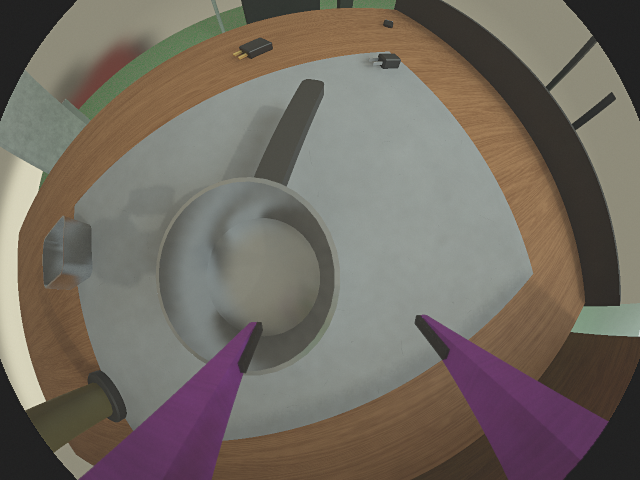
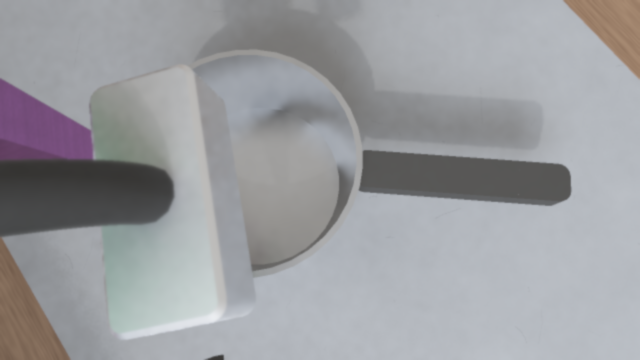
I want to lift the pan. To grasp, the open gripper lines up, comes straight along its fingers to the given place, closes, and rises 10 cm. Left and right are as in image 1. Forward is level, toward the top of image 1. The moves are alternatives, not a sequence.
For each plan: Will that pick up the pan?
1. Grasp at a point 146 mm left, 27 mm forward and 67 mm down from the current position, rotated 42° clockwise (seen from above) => No.
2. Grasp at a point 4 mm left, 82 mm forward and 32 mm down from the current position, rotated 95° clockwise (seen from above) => No.
